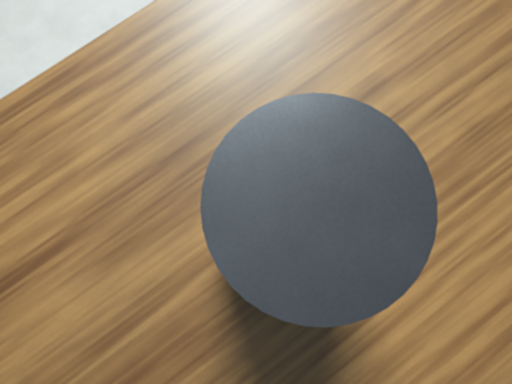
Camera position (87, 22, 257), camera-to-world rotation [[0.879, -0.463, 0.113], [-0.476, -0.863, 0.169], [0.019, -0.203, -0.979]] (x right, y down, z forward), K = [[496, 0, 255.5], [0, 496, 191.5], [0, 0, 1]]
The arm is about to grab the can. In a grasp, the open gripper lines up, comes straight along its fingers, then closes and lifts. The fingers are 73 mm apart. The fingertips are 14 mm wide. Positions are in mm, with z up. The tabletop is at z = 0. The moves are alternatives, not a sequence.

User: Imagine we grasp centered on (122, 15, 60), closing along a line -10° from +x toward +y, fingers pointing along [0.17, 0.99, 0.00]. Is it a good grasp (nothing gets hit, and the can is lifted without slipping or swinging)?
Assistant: No.

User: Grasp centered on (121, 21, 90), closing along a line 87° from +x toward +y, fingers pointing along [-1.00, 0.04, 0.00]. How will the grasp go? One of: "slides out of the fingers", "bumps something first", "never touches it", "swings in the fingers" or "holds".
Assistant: bumps something first

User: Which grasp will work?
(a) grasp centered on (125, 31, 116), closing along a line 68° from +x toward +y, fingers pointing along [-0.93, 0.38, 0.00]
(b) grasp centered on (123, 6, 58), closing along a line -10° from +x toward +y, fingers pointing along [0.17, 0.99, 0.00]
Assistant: (a)

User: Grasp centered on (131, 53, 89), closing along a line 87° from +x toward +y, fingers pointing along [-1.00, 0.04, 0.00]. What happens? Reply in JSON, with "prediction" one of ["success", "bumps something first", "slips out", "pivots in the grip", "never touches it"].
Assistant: {"prediction": "bumps something first"}

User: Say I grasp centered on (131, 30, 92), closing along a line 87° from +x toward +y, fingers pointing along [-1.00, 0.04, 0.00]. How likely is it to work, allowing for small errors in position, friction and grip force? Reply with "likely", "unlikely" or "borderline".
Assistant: borderline
